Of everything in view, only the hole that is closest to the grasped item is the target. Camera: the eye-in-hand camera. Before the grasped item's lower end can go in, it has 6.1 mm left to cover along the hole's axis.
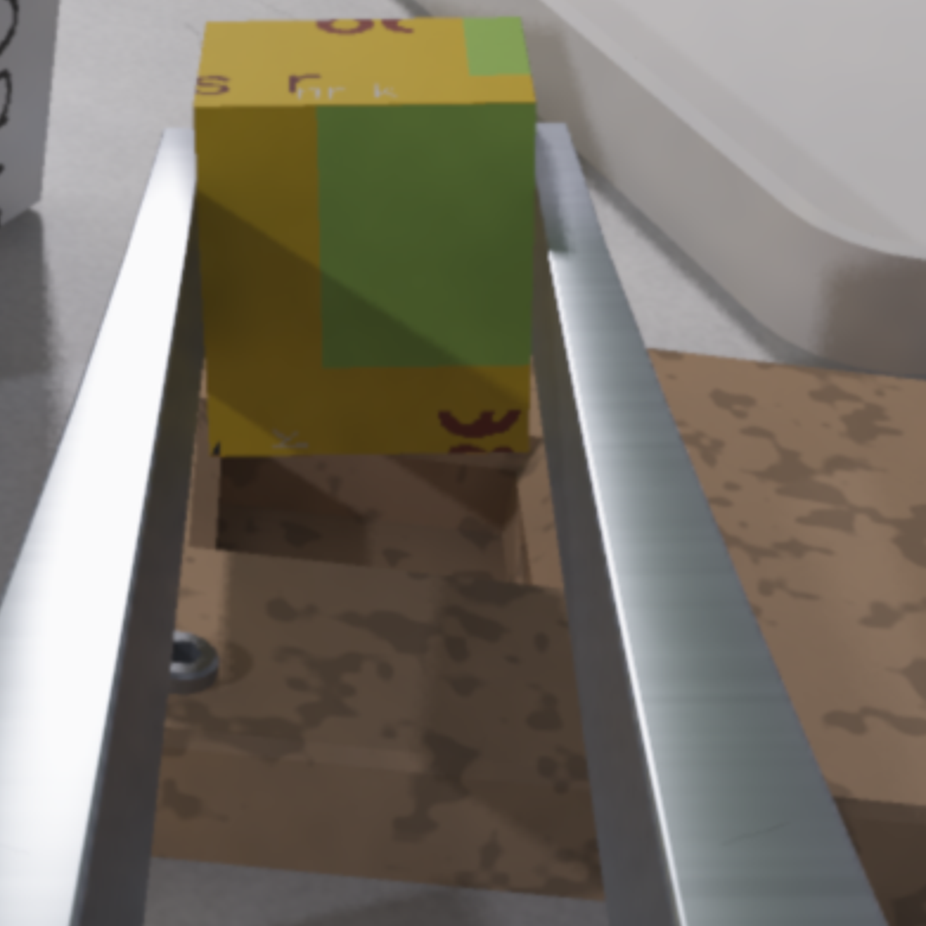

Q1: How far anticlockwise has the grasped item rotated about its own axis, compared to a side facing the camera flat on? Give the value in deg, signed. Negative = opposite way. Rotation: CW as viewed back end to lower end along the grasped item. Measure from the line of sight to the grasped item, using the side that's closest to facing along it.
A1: 0

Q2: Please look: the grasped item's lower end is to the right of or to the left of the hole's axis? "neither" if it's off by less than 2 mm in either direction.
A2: neither

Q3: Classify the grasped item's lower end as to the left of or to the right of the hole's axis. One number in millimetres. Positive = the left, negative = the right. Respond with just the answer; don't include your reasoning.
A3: 1.4

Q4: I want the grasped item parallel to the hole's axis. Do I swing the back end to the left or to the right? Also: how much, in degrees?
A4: 9° right

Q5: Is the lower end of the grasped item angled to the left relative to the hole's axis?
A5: No

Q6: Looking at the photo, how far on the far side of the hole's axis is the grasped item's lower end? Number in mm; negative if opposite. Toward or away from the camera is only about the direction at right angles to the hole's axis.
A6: 0.1

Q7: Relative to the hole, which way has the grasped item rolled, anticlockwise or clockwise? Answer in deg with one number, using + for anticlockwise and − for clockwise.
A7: -1

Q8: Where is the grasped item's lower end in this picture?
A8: (368, 399)

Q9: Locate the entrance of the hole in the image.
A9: (376, 488)

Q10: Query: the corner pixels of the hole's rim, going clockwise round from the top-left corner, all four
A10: (225, 414), (520, 448), (538, 569), (218, 533)

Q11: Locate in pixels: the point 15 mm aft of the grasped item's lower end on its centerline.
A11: (365, 173)

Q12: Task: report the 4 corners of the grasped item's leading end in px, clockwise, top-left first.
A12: (220, 349), (514, 345), (528, 452), (209, 457)

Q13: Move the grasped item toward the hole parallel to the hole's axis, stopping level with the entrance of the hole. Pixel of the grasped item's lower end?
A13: (353, 483)

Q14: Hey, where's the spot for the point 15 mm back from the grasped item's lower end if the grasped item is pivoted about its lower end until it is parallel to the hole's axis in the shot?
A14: (406, 176)

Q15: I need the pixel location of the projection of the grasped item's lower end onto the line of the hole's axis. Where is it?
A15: (391, 404)

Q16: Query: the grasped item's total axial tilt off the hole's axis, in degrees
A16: 9

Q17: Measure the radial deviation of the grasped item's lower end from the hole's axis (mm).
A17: 1.4
